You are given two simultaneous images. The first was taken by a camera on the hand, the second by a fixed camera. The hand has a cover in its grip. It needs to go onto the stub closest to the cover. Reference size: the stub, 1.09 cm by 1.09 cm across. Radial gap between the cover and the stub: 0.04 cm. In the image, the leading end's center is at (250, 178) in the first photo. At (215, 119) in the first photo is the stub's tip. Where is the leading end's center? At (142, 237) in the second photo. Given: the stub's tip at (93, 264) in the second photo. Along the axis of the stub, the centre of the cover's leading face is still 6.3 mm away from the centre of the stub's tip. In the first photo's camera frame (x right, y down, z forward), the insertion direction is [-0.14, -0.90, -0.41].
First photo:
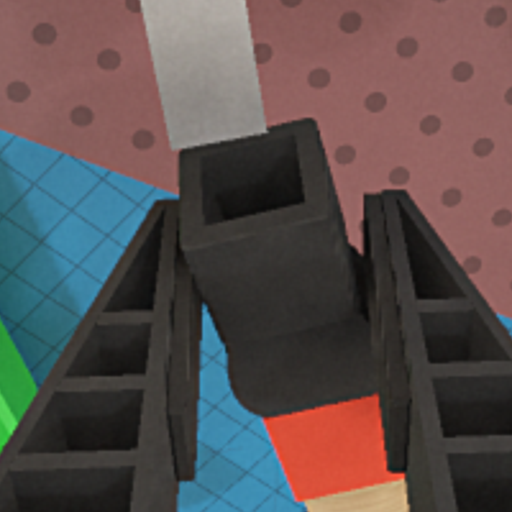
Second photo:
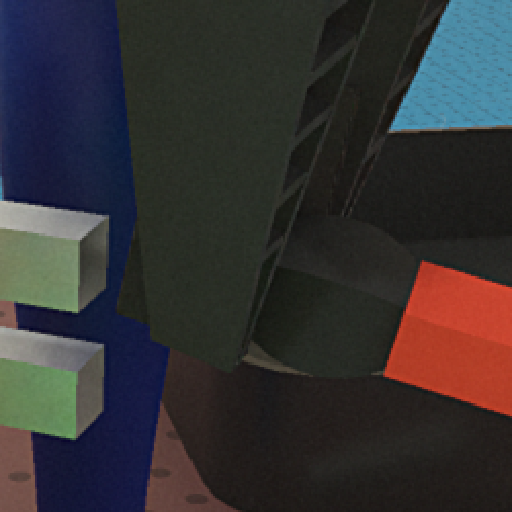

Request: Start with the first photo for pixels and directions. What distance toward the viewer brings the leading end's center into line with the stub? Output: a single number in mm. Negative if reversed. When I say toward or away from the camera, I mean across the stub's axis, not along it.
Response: -4.1

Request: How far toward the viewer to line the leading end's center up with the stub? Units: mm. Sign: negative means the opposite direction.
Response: -4.1

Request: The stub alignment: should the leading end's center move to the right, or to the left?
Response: left

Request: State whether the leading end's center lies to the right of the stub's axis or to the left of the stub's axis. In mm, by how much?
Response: right, 2.8 mm

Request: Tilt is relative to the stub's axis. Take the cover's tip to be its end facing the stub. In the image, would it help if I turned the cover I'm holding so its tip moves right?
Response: Yes

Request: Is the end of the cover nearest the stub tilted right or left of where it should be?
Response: left

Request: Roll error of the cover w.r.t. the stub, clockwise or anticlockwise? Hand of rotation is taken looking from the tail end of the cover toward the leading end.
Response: anticlockwise

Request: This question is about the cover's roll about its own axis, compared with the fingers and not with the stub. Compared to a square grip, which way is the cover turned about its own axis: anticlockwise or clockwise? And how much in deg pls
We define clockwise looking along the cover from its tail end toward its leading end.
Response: clockwise, 3.7°

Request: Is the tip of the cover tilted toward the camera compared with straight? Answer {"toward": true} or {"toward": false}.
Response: {"toward": true}

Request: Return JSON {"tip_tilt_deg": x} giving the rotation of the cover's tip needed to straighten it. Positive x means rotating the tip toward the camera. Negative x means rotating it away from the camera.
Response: {"tip_tilt_deg": -11.7}
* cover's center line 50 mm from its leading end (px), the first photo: (336, 425)
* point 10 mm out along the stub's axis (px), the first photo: (229, 192)
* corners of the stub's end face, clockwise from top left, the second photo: (79, 240), (108, 216), (106, 287), (77, 312)
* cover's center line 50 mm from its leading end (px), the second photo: (485, 342)
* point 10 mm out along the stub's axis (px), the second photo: (158, 274)
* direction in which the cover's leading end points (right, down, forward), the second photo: [-0.93, -0.32, 0.18]
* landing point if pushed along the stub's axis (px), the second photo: (101, 230)
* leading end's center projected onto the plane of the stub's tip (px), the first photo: (242, 131)

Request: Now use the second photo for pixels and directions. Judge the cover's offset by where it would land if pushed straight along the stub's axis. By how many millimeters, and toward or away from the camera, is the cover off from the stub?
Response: 1.0 mm away from the camera.

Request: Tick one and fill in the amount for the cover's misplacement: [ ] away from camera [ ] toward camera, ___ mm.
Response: Away from camera, 1.0 mm

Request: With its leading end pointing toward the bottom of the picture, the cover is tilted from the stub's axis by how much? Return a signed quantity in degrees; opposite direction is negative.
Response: -8.1

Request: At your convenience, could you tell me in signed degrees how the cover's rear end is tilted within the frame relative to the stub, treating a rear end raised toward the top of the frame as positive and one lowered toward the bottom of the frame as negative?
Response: -8.1°

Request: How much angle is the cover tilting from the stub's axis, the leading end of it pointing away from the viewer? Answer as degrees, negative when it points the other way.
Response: -10.9

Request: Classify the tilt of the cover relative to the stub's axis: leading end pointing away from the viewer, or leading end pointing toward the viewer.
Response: toward

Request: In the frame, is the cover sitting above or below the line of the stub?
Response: Above

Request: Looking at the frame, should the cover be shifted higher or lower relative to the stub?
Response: Lower
